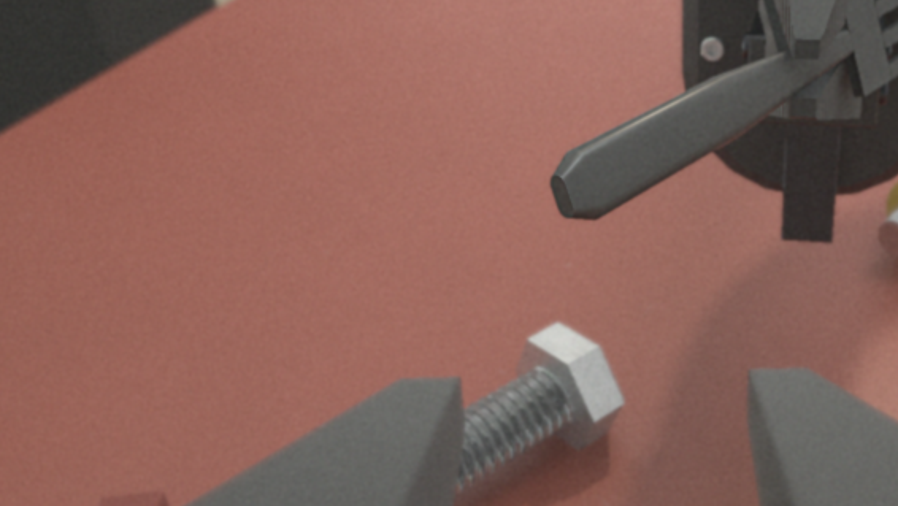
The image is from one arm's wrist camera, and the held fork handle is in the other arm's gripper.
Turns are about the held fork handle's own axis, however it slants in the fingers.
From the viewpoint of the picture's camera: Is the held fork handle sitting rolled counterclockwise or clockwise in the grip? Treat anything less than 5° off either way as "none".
Counterclockwise
